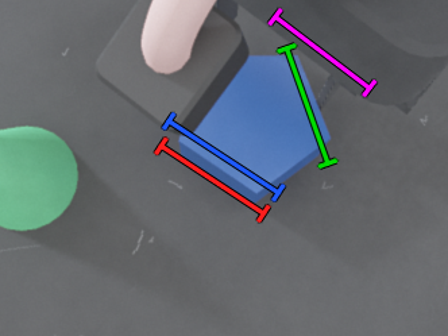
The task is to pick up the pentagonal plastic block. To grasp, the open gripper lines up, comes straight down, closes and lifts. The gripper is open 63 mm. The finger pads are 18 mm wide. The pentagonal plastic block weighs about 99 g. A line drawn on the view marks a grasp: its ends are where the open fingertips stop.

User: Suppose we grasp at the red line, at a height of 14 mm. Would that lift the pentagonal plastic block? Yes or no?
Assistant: Yes
